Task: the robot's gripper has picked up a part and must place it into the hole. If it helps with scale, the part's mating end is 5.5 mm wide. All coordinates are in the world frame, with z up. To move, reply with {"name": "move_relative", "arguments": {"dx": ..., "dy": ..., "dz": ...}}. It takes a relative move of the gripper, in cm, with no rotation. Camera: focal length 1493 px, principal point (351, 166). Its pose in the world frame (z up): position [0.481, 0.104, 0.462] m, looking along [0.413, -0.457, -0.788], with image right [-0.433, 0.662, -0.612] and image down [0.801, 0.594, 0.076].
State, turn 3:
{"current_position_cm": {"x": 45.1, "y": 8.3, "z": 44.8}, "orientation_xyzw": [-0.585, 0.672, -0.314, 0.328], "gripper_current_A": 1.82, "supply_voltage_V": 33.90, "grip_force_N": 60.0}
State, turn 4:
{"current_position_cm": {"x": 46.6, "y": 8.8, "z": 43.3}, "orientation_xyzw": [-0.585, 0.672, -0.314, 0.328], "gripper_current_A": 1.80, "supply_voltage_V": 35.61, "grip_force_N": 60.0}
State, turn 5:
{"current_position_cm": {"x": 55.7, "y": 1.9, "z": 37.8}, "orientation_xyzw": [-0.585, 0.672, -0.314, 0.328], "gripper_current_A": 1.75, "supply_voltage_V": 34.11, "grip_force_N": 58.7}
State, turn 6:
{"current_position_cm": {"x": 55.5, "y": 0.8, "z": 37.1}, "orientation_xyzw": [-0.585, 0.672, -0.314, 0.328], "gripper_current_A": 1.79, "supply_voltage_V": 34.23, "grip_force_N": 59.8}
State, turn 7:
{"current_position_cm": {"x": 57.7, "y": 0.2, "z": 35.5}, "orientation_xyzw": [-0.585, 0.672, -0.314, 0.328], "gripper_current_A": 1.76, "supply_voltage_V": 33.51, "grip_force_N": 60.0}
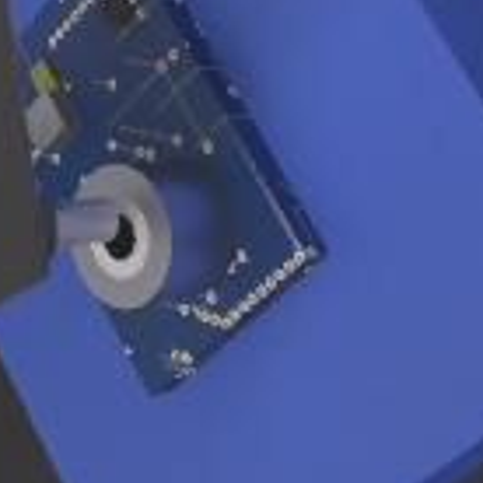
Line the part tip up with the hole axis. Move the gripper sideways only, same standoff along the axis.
{"name": "move_relative", "arguments": {"dx": 0.2, "dy": 0.1, "dz": 0.0}}
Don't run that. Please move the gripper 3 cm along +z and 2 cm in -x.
{"name": "move_relative", "arguments": {"dx": -2.0, "dy": 0.0, "dz": 3.0}}
